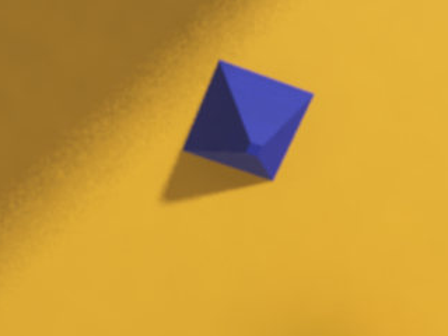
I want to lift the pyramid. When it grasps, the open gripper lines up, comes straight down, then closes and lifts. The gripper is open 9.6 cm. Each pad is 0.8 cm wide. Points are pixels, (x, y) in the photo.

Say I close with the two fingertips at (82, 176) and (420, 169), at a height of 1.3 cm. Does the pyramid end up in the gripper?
No.
